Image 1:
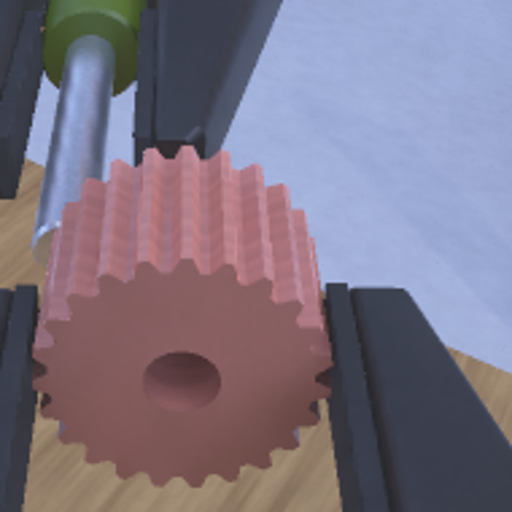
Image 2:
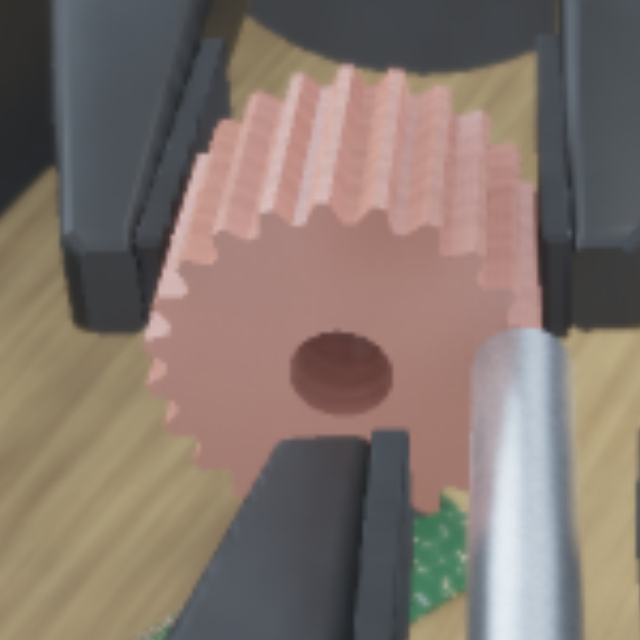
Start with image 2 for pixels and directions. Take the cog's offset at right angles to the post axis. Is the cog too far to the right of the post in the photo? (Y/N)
N

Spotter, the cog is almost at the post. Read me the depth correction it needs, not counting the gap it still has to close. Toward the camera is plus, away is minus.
+2.0 mm

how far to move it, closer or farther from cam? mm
closer, 2.0 mm

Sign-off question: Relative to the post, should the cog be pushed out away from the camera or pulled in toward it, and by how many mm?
In toward the camera, 2.0 mm
